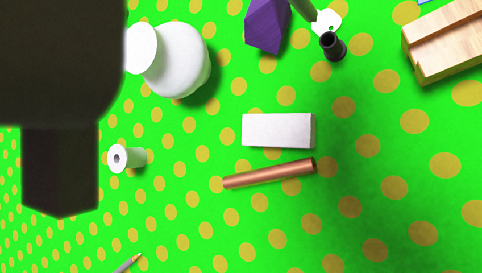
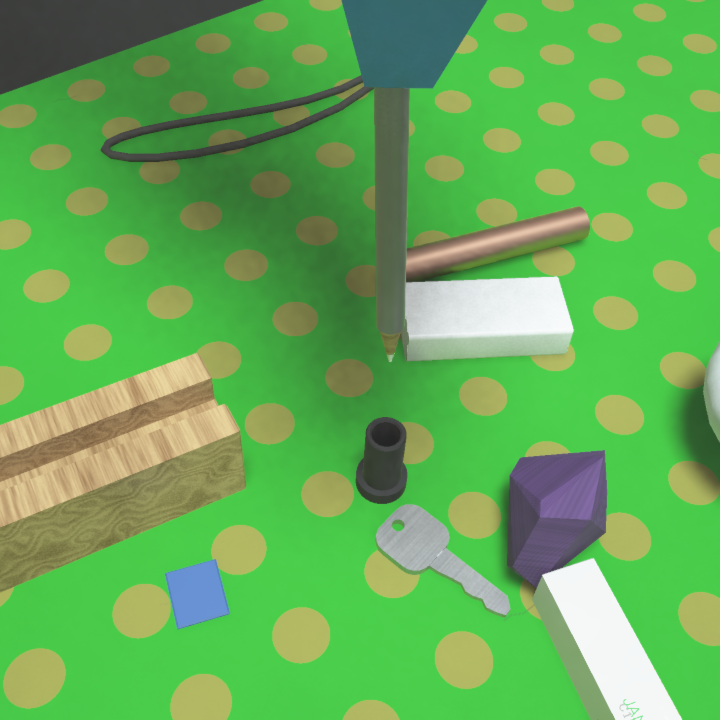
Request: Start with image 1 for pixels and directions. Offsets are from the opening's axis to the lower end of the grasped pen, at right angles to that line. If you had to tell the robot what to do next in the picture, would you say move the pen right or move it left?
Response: I'd say move it left.

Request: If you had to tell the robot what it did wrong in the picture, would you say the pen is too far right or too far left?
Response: I'd say it's too far right.

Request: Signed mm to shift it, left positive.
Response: 1 mm

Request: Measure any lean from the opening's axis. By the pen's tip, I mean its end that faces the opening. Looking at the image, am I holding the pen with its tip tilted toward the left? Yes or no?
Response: Yes

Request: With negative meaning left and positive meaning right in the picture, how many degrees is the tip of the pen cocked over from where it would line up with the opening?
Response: -2.4°

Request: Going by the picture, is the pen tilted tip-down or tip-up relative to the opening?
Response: tip-up

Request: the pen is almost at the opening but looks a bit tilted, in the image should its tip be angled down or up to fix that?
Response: its tip should be angled down.

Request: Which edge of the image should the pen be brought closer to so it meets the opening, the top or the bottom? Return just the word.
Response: top

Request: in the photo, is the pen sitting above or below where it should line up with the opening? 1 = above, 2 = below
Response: 2

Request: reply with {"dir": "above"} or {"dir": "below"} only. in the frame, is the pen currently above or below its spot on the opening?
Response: {"dir": "below"}
